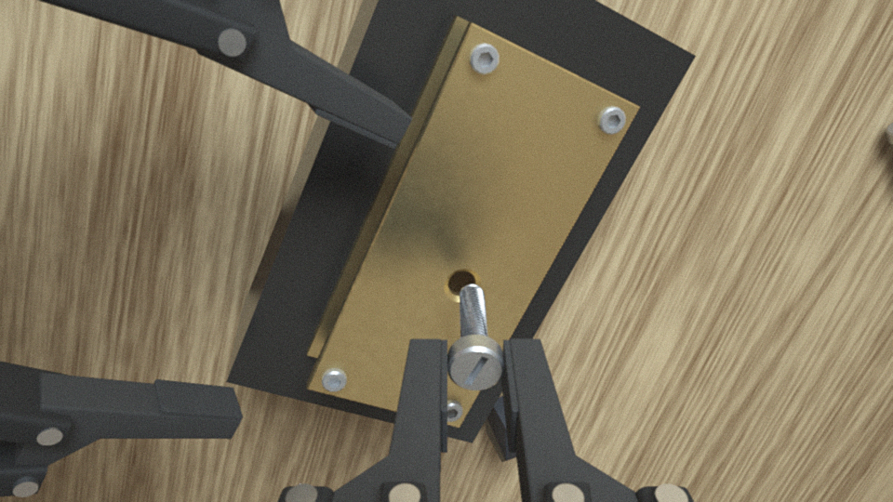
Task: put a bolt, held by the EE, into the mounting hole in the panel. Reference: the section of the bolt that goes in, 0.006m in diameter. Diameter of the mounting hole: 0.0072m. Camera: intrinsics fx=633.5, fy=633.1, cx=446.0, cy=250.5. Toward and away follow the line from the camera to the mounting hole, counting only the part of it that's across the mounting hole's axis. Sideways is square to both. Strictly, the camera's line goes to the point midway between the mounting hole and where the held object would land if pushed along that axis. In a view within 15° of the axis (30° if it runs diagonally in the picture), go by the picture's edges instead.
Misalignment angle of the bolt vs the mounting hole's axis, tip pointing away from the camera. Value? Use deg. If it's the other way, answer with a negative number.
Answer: -1.0
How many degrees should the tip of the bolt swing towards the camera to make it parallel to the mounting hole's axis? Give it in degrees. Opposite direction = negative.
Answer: -1.0
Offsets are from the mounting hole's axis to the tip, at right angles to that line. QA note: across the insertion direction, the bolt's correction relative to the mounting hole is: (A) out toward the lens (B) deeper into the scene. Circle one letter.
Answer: B
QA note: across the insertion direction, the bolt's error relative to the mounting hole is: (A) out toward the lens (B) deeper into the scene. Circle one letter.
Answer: A
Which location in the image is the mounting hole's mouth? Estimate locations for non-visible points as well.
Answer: [462, 285]
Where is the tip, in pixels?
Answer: [471, 294]
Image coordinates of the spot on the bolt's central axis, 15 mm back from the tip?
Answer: [473, 333]
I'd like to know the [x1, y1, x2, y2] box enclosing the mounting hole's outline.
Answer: [448, 273, 476, 298]
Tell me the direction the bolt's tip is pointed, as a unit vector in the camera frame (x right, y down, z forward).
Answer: [0.00, -0.51, 0.86]
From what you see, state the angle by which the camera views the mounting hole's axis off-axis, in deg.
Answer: 30.7°
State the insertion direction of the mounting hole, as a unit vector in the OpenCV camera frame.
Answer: [-0.18, -0.42, 0.89]
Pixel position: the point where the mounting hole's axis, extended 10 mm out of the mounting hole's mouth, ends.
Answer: [471, 305]
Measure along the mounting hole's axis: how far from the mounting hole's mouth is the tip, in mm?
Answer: 10.2 mm
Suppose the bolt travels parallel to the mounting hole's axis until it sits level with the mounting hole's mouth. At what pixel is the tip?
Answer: [462, 274]
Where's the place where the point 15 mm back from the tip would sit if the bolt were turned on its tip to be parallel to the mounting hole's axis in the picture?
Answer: [486, 328]
